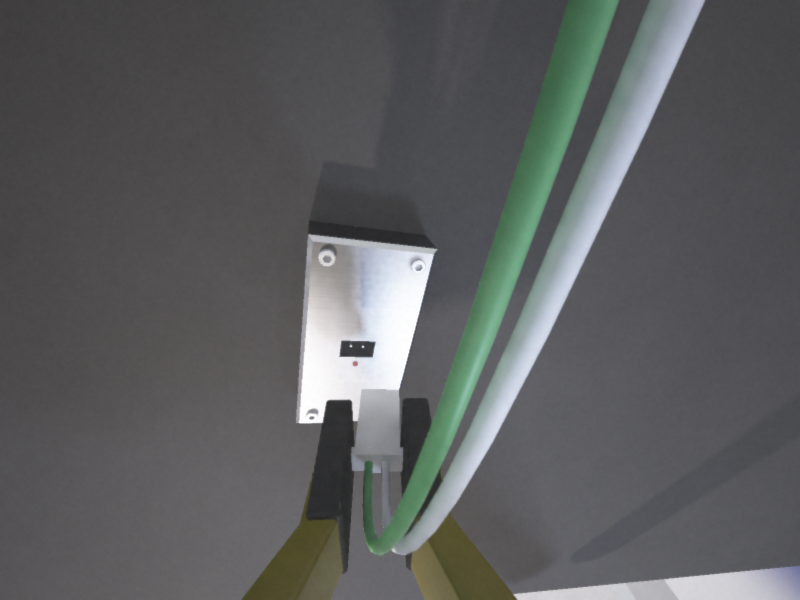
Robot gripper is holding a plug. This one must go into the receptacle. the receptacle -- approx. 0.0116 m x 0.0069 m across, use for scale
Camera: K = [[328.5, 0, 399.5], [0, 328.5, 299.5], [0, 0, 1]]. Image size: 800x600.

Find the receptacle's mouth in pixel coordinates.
[357, 349]

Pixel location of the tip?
[380, 396]

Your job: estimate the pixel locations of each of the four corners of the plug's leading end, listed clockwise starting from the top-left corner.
[361, 388], [399, 388], [398, 403], [362, 403]

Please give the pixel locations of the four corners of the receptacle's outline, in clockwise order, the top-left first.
[341, 340], [375, 341], [372, 357], [339, 357]

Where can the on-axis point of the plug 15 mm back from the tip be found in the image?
[378, 439]

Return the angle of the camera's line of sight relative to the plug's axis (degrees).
48

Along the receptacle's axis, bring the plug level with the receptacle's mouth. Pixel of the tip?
[372, 361]

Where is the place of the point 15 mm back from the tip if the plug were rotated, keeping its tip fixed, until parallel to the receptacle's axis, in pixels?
[389, 437]

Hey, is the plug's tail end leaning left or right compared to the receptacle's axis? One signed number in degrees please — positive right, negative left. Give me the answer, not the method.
-12

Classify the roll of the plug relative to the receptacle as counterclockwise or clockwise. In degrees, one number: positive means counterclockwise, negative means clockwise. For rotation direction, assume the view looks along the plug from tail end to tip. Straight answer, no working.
10

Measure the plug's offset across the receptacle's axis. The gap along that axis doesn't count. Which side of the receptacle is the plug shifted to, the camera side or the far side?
The far side, 6.9 mm.

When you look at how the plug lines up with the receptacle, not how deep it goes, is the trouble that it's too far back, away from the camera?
Yes

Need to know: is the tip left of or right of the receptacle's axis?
right

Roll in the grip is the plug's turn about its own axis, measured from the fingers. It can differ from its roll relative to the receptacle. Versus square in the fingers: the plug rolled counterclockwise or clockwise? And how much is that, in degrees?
0°
